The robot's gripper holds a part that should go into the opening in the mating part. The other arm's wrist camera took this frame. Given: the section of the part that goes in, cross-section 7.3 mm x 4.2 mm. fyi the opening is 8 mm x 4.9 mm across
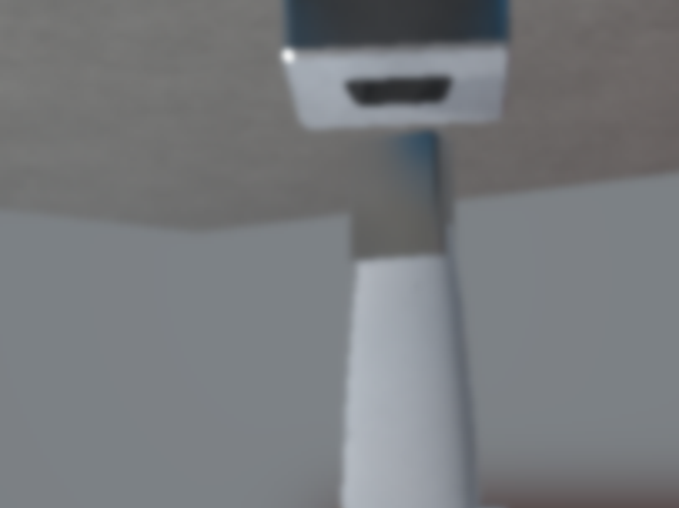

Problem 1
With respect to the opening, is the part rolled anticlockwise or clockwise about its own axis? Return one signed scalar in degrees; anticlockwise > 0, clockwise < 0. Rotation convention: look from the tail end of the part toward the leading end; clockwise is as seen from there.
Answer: 24
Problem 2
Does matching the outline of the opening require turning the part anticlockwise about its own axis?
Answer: No
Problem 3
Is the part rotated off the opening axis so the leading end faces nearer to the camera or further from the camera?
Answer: Nearer
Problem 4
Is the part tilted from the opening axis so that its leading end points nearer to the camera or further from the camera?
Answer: Nearer
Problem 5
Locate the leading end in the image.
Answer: [404, 140]
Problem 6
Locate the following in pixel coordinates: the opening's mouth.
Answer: [399, 91]
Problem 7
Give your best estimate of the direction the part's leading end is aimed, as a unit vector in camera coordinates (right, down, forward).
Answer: [-0.01, -0.99, 0.12]
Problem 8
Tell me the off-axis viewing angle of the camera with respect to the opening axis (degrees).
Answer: 65°
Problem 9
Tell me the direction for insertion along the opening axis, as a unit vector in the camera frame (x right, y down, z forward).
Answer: [-0.01, -0.96, 0.28]
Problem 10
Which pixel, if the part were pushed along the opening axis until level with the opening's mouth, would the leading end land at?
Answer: [403, 91]
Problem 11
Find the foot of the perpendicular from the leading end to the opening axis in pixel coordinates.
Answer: [400, 140]
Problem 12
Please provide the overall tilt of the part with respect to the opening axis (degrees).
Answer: 10°
